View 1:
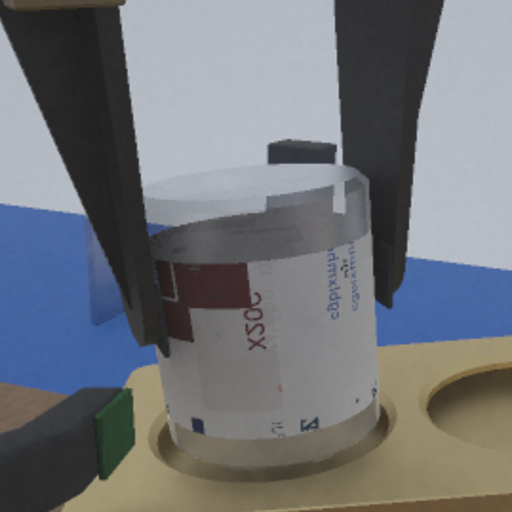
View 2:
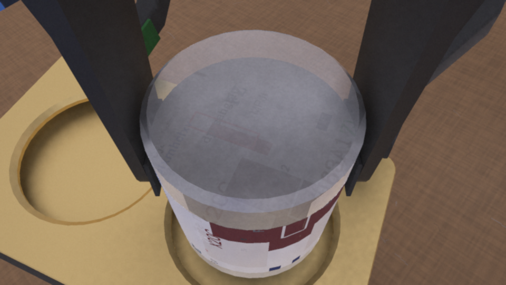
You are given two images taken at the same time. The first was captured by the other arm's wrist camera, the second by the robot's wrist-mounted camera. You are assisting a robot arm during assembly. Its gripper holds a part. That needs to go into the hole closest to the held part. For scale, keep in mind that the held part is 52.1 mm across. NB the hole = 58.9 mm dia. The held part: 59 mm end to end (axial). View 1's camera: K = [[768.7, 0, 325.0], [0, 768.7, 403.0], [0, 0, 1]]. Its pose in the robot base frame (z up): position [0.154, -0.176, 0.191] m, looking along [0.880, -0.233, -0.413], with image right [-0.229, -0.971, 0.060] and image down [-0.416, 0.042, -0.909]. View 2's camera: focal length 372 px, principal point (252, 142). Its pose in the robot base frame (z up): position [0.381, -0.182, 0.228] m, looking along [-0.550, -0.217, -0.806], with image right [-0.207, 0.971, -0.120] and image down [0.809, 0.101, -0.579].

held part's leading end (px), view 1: (276, 422)
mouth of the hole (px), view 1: (272, 419)
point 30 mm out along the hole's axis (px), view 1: (260, 305)
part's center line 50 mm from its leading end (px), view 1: (254, 222)
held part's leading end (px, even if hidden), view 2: (253, 204)
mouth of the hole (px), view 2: (252, 213)
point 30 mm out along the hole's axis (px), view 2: (252, 173)
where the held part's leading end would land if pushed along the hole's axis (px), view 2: (253, 204)
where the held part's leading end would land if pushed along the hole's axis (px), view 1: (276, 423)
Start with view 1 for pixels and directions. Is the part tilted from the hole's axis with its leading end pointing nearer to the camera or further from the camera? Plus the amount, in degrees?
0 degrees
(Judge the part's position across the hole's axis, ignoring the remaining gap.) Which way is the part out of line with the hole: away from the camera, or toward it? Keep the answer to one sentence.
It is out of line toward the camera.
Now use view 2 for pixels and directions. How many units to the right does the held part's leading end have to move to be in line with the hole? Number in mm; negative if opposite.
0
